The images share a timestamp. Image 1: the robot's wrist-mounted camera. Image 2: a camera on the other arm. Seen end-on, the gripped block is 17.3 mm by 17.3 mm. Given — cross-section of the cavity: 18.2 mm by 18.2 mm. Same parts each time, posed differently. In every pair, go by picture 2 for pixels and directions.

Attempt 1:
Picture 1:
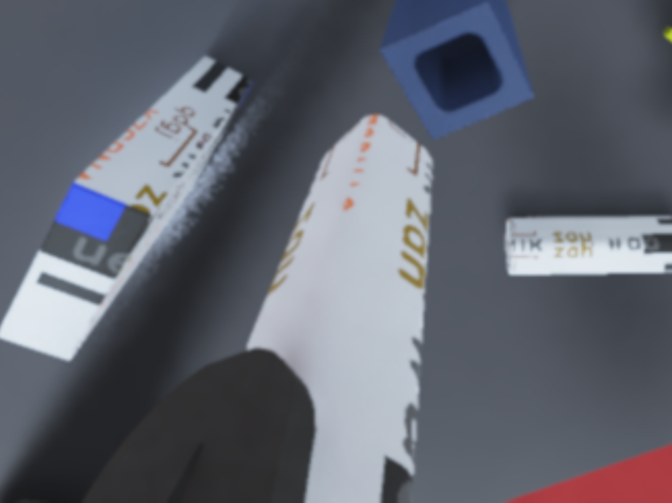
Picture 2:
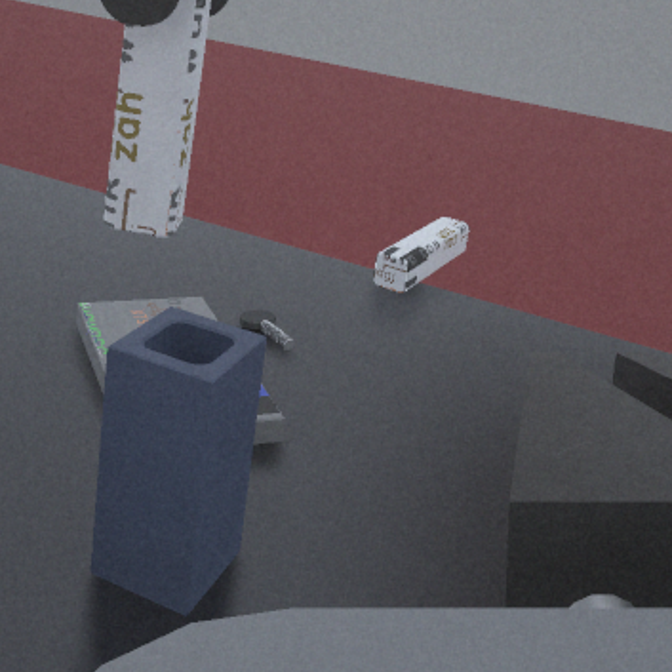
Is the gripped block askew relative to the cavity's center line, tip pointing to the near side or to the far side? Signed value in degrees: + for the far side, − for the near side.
-1

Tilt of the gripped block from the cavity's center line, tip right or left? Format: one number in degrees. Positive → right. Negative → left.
-2

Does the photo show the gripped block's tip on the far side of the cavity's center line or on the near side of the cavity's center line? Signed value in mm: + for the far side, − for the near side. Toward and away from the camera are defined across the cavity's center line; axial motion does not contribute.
10.2

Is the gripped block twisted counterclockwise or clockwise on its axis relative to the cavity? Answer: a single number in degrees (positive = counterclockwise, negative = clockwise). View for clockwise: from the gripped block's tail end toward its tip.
20
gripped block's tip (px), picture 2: [143, 223]
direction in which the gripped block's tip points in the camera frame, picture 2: [-0.15, 0.96, 0.25]

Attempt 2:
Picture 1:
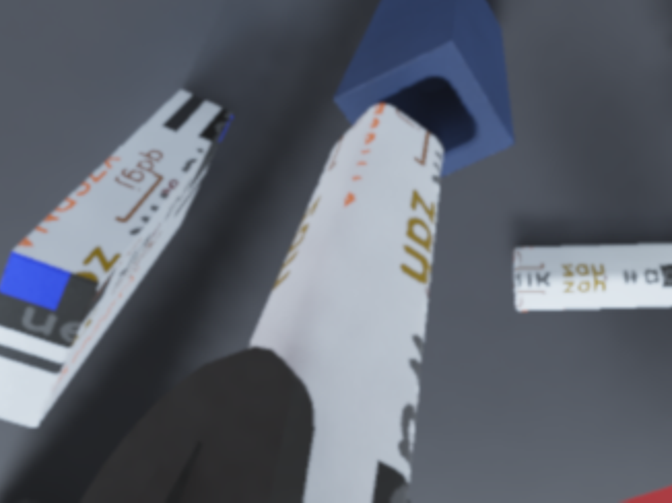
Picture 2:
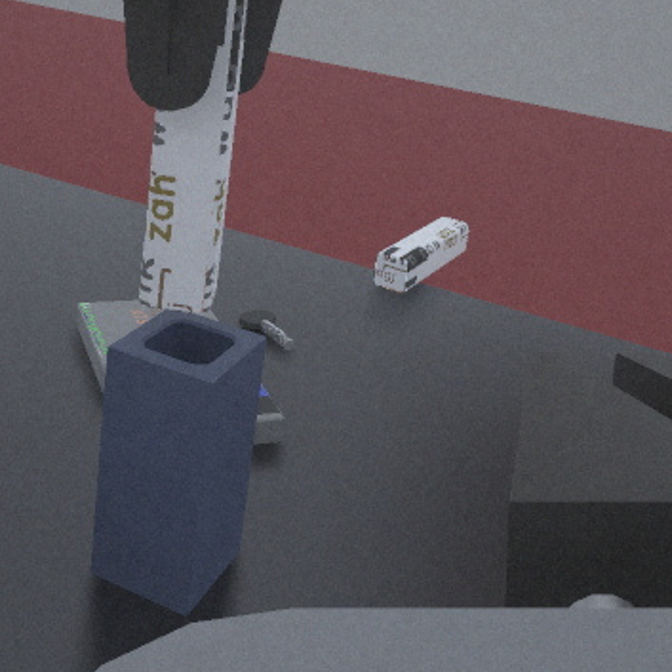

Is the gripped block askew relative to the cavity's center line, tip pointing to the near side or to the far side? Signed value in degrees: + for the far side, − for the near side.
0

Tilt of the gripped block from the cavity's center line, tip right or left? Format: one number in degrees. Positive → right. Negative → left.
0

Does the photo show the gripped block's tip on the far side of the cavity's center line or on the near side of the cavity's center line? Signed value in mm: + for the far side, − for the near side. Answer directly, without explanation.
5.4

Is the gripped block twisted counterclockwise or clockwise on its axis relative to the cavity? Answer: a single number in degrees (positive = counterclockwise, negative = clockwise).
20
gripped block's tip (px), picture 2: [178, 297]
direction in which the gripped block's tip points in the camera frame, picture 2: [-0.13, 0.96, 0.27]

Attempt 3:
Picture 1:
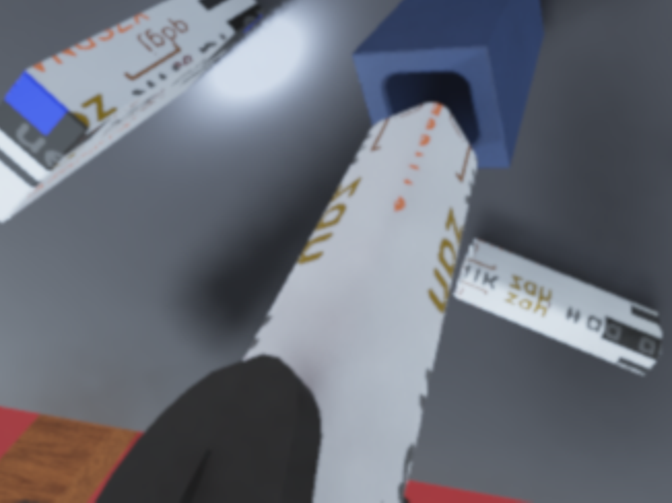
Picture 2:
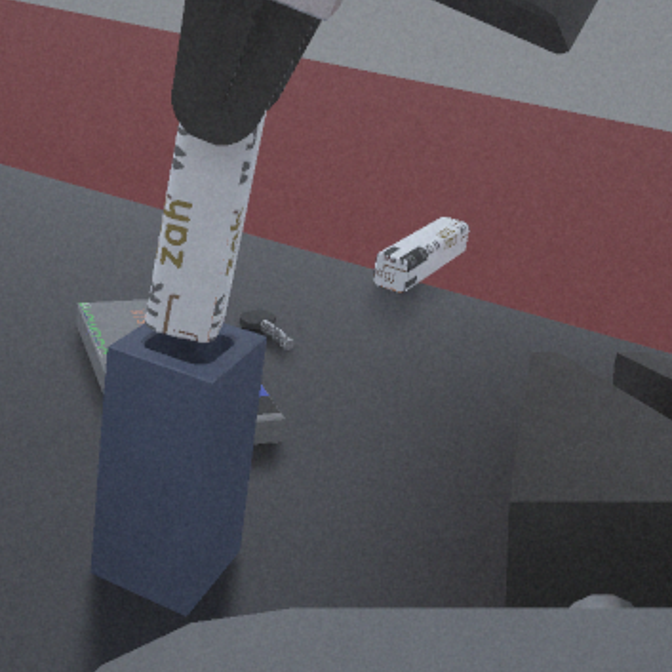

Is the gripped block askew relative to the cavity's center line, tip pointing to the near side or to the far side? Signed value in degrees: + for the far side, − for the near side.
2

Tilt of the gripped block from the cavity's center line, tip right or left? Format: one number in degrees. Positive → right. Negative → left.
-4

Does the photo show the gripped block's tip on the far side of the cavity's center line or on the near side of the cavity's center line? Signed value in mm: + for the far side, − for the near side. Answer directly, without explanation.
-3.0

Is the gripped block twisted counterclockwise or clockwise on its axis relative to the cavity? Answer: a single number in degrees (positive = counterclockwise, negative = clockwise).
18
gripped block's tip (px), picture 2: [185, 322]
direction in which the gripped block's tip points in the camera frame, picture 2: [-0.20, 0.93, 0.30]
